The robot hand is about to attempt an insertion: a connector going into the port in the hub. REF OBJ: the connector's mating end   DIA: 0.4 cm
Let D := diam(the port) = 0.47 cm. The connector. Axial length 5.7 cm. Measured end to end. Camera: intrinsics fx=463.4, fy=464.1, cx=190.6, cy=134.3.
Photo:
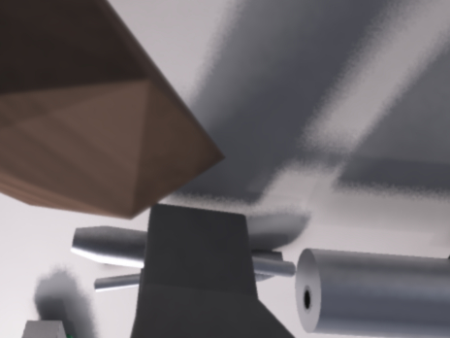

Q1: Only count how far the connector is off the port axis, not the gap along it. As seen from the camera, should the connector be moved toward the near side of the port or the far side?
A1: near
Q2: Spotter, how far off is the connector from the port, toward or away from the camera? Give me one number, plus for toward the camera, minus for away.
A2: -4 mm
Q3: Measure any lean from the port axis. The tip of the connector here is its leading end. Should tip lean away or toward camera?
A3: toward
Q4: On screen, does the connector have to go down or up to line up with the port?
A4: Down
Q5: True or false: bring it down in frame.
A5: True
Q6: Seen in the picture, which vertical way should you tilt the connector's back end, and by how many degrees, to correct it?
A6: Down, 3.4°
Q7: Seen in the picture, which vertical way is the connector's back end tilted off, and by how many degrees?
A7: Up, 3.4°
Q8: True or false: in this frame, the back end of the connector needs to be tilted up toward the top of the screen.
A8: False
